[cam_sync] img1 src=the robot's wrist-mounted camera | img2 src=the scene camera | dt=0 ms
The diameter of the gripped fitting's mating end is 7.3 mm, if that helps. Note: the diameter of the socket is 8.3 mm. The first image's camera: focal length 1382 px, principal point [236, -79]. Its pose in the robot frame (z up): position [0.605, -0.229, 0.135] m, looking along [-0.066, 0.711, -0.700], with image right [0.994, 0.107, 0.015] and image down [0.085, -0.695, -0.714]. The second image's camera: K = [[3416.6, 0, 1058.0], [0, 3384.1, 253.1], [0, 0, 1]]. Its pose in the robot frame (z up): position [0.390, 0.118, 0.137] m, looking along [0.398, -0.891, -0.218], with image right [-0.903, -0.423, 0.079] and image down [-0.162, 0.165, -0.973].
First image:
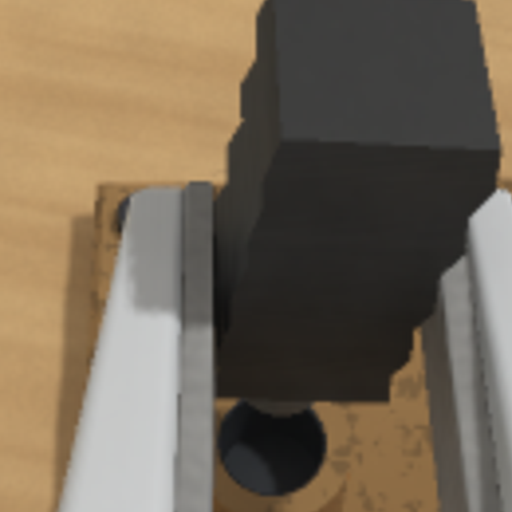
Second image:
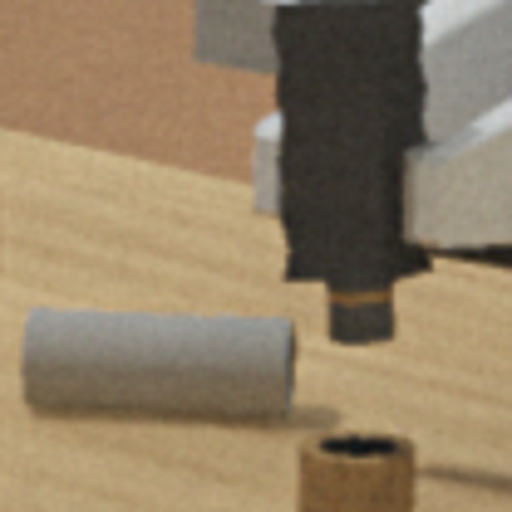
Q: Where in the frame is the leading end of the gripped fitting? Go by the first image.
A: [277, 369]
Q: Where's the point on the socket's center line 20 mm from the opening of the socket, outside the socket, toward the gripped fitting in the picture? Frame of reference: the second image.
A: [364, 270]
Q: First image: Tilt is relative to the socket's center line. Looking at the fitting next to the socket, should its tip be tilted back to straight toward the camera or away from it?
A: Its tip should be tilted back toward the camera.
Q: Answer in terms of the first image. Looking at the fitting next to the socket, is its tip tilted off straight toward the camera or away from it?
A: Its tip is tilted off away from the camera.
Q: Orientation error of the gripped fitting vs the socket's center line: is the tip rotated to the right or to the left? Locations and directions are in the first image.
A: left
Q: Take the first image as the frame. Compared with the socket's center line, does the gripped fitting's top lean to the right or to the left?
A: right
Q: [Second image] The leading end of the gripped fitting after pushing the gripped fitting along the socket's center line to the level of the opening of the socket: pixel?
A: [358, 445]
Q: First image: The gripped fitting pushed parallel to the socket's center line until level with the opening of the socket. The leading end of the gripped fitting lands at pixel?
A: [272, 443]
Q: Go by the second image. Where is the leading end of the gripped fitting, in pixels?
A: [362, 340]
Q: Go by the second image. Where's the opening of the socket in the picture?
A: [358, 446]
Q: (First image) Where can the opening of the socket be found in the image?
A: [272, 441]
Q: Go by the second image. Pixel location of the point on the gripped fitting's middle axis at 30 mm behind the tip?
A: [350, 67]
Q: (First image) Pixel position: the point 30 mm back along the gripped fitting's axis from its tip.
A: [356, 141]
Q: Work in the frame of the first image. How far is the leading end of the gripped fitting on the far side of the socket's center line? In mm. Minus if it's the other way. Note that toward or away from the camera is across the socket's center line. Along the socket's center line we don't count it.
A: -0.1
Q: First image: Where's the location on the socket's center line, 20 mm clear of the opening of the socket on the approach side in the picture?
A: [281, 312]
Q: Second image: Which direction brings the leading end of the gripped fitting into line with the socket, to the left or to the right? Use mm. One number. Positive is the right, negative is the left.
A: 0.0
